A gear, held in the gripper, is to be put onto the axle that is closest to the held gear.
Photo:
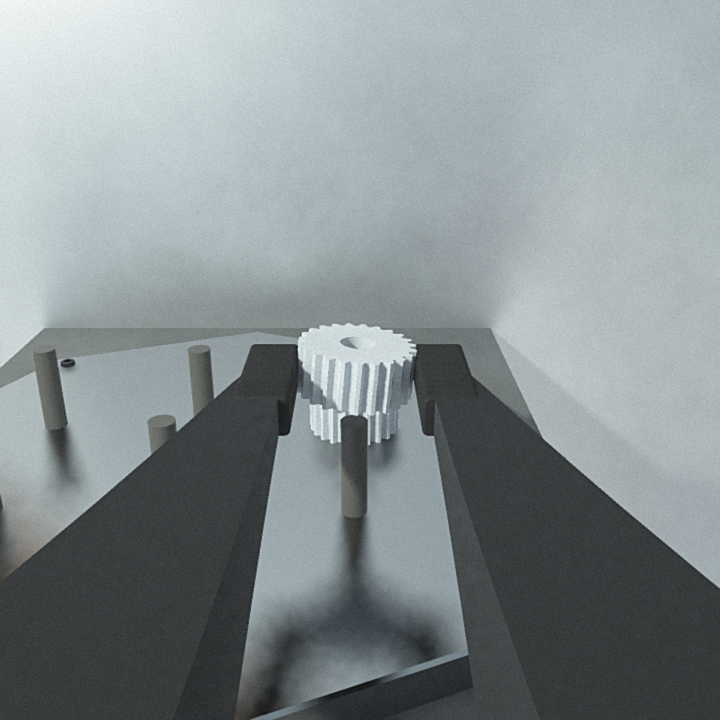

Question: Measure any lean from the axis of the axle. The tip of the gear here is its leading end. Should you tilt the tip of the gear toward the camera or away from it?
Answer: away
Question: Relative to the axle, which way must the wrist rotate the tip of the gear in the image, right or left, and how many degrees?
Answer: Right, 5 degrees
